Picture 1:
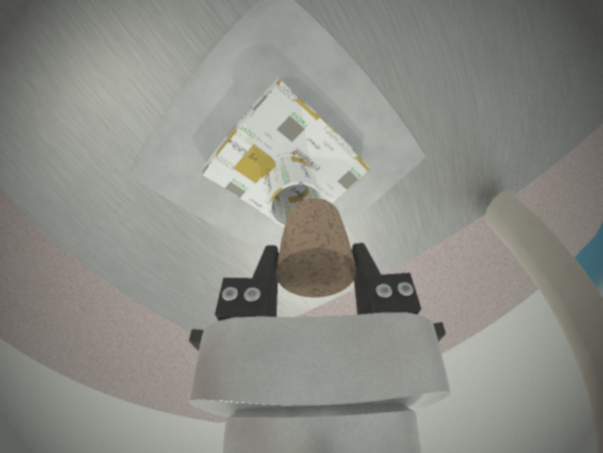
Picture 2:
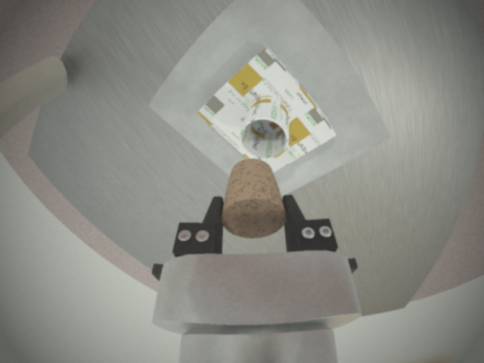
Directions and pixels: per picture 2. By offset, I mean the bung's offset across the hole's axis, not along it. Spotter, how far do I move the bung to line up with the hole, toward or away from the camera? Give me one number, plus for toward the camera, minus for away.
+11.9 mm

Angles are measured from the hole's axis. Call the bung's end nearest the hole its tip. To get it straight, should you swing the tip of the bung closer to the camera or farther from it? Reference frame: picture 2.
closer

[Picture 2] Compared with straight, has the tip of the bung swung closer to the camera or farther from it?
farther

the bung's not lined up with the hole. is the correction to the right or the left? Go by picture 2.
to the right

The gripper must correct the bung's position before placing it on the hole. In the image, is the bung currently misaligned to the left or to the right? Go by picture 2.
To the left

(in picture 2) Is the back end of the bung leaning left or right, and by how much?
Right, 10°

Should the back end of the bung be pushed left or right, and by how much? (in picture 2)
Left, 10°
